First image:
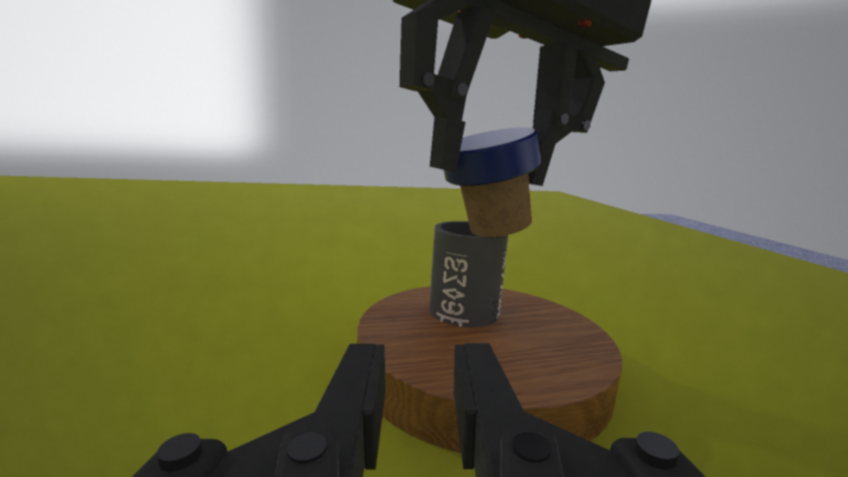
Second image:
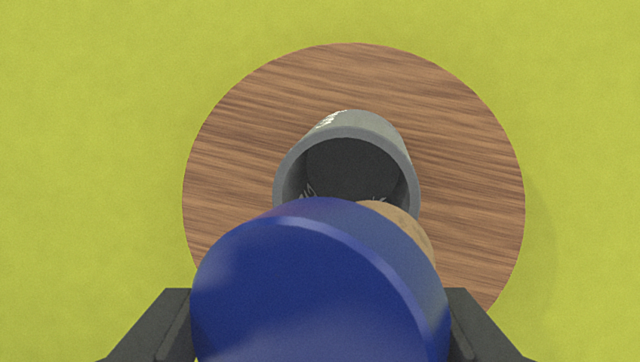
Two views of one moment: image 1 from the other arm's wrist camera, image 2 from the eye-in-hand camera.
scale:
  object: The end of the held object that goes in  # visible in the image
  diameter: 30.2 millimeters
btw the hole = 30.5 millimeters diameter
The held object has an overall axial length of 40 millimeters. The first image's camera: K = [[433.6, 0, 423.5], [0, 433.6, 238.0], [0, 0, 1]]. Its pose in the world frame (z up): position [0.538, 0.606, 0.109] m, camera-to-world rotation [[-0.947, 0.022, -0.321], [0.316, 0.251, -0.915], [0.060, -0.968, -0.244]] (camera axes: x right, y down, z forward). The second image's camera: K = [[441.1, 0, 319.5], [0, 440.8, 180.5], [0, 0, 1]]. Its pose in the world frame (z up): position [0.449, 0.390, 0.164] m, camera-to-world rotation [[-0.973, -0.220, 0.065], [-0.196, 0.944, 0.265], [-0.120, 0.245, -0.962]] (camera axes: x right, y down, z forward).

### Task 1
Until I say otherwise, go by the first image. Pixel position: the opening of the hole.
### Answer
(471, 228)
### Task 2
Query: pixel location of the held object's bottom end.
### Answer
(500, 224)
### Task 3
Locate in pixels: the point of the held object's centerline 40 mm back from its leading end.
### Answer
(487, 139)
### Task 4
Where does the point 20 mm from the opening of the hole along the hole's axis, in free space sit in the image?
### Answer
(475, 187)
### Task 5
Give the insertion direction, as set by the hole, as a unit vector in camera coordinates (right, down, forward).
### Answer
[-0.06, 0.97, 0.24]
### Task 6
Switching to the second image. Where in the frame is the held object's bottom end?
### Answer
(373, 259)
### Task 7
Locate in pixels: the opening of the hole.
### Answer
(344, 200)
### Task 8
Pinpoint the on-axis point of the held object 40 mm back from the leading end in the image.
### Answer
(296, 351)
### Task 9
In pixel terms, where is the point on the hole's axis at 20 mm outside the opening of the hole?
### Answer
(337, 230)
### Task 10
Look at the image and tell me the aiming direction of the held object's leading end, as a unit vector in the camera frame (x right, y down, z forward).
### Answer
[0.40, -0.19, 0.90]
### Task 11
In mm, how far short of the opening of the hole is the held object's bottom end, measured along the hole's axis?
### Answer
4.3 mm
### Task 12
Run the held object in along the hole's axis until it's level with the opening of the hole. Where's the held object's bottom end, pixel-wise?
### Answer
(373, 252)
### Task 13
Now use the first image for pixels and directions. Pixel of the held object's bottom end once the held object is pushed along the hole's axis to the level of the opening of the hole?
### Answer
(499, 233)
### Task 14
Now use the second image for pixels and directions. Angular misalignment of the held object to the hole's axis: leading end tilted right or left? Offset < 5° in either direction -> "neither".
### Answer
Right
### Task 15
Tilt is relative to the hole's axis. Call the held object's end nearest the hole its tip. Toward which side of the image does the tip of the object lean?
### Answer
Right
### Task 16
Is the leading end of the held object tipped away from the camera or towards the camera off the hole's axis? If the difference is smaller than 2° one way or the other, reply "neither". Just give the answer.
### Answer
neither
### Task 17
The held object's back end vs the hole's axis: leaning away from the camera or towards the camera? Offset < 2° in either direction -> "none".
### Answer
none
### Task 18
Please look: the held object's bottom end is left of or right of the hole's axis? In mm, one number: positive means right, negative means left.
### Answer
8.1
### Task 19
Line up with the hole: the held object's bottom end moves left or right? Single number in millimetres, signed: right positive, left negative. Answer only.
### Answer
-8.1
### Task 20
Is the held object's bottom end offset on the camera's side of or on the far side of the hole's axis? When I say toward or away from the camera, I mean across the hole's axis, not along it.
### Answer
Far side
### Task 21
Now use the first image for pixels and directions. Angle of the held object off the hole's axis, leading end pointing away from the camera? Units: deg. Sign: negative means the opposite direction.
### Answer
9.1
